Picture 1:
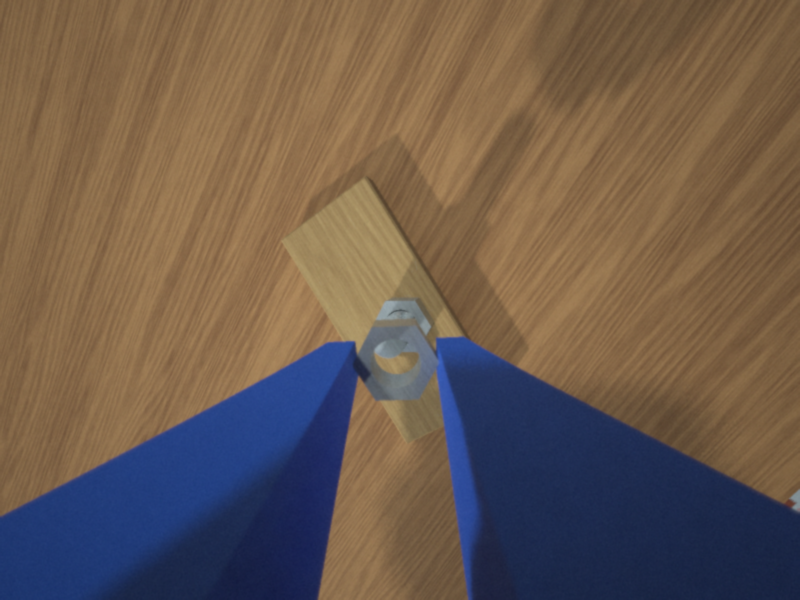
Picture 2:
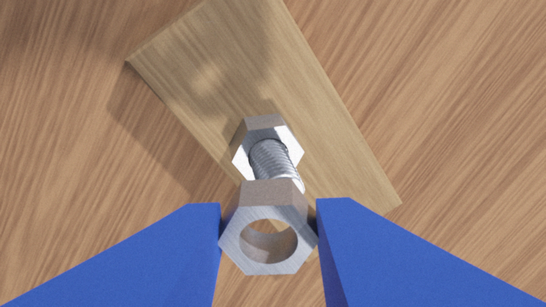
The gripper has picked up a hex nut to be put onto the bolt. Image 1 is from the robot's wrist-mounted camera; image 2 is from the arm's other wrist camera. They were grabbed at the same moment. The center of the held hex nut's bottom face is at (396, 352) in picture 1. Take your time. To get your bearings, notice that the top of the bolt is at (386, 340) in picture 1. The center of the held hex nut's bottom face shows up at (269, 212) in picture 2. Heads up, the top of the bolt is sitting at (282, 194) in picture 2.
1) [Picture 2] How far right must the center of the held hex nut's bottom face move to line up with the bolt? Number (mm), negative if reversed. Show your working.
Leading end at (269, 212), bolt at (282, 194)
Gap along the axis ≈ 8.2 mm
Pushed straight on, it lands at (263, 193)
Its miss has a component of 18.2 px left
Scale that way ≈ 3.9 px/mm
Offset = 18.2 / 3.9 = 4.7 mm
Answer: 4.7
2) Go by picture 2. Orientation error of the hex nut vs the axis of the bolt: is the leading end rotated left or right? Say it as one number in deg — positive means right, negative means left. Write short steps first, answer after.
Leading end at (269, 212)
10 mm back along its center line: (268, 241)
If it were straight, that would be at (277, 240)
The difference has a component of 8.9 px left
At about 4.67 px/mm, that's 8.9 / 4.67 = 1.9 mm
Its back end leans asin(1.9 / 10) = 11° that way, so its leading end points right
Answer: 11
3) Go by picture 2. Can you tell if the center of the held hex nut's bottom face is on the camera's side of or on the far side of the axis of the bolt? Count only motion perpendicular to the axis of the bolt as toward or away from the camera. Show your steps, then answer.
Picture 2: leading end at (269, 212), bolt at (282, 194)
Picture 1: leading end at (396, 352), bolt at (386, 340)
Let g be the gap along the axis, d the offset away from picture 2's camera, and s the offset to the right in picture 2
s ≈ -4.7 mm
In picture 2 it looks 2.9 mm out along the axis: 0.59 g + 0.81 d + 0.03 s = 2.9
In picture 1 it looks 0.3 mm out along the axis: 0.36 g - 0.48 d + 0.8 s = 0.3
Solving: g = 8.3 mm, d = -2.3 mm
Answer: Camera's side
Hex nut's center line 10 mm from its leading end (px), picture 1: (395, 363)
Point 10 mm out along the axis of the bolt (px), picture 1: (377, 349)
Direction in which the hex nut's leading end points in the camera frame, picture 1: [0.03, -0.12, 0.99]
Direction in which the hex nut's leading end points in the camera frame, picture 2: [0.01, -0.49, 0.87]
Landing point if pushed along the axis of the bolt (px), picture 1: (402, 344)
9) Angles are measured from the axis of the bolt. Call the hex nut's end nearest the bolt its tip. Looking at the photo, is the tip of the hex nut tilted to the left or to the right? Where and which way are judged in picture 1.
To the left.
